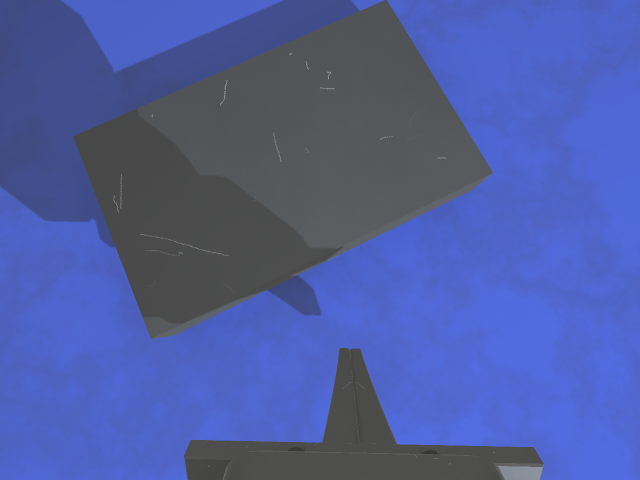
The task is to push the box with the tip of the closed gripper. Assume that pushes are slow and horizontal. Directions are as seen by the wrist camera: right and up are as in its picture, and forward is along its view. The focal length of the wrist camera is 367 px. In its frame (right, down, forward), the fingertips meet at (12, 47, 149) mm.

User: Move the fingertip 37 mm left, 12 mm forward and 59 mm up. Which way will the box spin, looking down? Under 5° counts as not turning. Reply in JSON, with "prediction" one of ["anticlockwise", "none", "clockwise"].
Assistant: {"prediction": "clockwise"}

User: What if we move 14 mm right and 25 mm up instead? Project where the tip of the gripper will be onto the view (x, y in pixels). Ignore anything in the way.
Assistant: (383, 293)

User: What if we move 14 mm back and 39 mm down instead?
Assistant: (352, 473)
